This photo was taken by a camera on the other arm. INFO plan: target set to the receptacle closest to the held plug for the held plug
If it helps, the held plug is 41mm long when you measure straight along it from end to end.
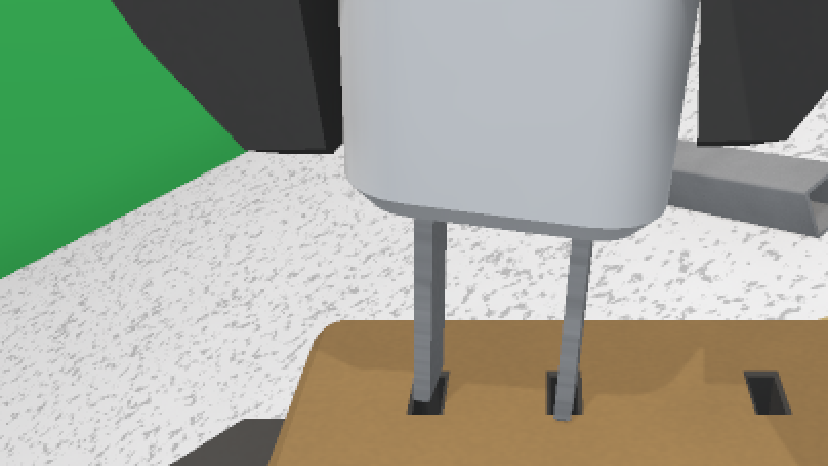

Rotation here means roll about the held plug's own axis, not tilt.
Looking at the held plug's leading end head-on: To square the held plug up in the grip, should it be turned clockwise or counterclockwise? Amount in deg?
0 degrees

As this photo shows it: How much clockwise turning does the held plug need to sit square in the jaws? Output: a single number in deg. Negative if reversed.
0

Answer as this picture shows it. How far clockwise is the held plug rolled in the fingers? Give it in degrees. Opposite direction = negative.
0

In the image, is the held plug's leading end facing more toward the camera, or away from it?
away
